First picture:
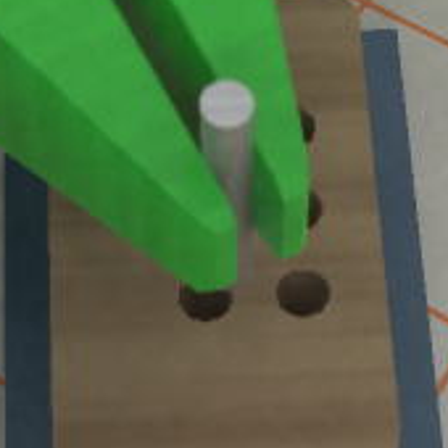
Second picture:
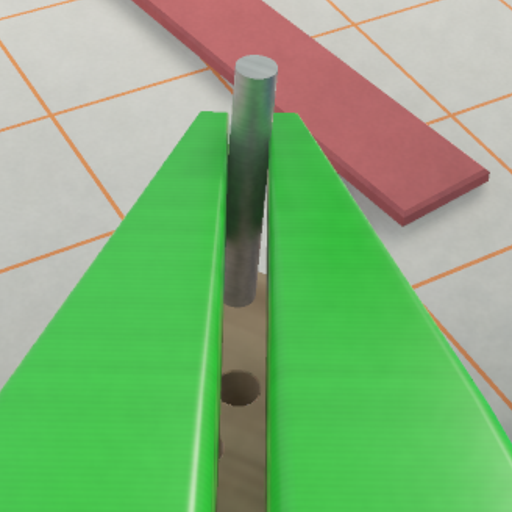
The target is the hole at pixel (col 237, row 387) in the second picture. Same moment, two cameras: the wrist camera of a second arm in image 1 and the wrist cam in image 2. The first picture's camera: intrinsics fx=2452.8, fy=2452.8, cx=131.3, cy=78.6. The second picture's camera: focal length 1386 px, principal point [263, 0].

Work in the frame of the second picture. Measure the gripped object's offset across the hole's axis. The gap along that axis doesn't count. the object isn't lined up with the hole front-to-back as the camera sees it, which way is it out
back, away from the camera
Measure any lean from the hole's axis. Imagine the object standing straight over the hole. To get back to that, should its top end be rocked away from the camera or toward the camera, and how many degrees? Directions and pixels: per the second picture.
Toward the camera, 2 degrees.
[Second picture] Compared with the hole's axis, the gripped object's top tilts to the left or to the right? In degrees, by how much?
2° right
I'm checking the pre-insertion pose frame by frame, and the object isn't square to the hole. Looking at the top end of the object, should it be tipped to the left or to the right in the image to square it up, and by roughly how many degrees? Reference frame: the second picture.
To the left, about 2°
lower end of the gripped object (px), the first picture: [229, 269]
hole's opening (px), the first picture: [205, 296]
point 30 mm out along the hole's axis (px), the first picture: [201, 124]
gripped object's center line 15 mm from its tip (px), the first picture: [228, 190]
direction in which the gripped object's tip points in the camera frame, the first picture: [0.04, 0.50, 0.87]
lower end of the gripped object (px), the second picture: [236, 293]
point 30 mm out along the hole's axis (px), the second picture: [249, 179]
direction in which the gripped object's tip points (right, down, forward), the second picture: [-0.08, 0.85, 0.51]
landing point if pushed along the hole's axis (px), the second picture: [232, 362]
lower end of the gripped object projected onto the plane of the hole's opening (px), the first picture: [229, 325]
